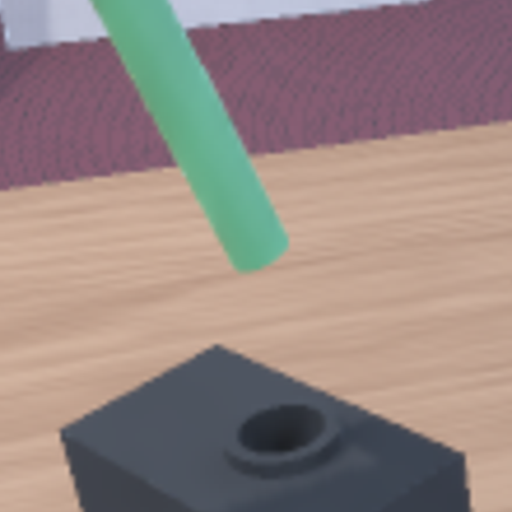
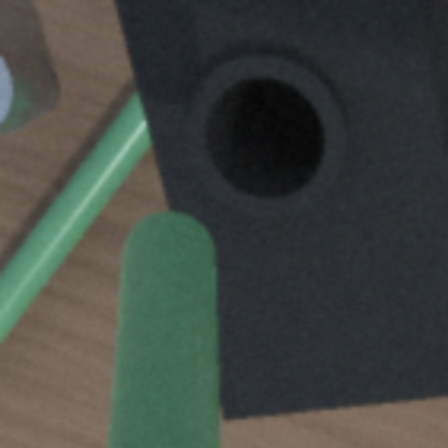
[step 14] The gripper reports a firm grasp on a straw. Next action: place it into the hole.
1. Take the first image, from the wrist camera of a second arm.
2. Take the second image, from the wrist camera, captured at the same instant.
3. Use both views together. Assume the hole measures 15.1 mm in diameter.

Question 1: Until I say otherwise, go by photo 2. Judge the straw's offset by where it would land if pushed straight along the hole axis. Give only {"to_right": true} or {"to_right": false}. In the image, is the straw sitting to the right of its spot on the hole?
{"to_right": false}
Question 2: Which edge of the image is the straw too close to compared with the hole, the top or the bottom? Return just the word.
bottom
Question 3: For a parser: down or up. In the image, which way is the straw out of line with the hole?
down
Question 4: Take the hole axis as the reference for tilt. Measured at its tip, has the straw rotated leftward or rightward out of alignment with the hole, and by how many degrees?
Leftward, 15°
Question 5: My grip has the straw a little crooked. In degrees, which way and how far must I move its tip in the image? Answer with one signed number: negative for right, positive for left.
-15°
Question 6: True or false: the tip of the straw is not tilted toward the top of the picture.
False
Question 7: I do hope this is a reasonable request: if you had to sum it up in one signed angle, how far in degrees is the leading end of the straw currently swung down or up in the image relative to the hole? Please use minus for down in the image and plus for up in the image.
+2°
